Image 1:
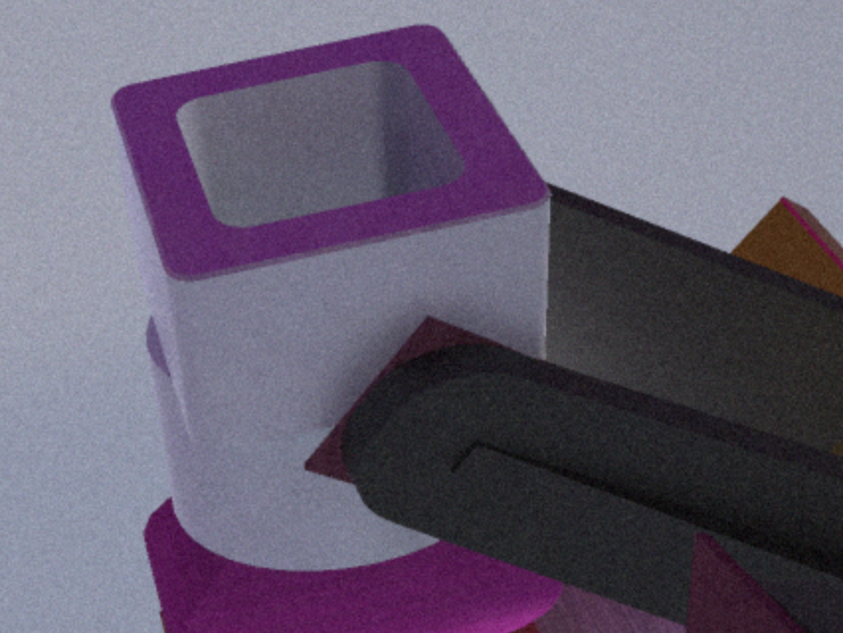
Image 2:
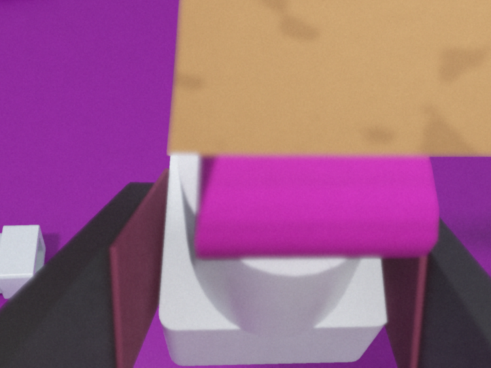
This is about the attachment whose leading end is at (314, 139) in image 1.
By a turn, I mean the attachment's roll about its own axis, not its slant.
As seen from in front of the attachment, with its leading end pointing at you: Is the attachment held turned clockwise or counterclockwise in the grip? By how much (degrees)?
clockwise, 4 degrees
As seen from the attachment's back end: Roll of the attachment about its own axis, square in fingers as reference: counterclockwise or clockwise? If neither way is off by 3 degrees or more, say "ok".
counterclockwise
